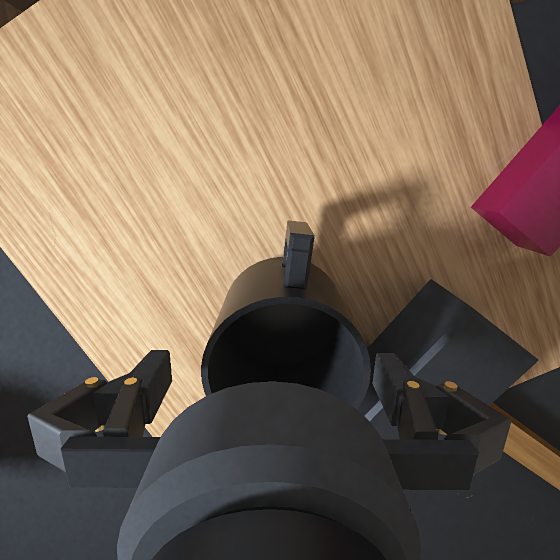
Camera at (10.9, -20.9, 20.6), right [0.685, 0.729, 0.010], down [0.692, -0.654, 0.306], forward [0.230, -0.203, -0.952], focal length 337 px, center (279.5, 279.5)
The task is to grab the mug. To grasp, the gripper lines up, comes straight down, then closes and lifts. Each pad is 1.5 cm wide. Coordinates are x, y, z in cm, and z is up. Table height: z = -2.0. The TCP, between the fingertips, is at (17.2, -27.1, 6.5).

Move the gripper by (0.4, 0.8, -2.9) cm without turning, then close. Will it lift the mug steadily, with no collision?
Yes.

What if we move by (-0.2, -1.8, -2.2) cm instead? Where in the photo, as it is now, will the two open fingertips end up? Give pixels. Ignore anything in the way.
(158, 361) and (334, 364)

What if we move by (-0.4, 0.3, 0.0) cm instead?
(169, 356) and (374, 358)

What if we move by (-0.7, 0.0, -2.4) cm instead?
(175, 333) and (353, 336)

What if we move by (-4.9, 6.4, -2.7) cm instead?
(198, 190) and (399, 195)
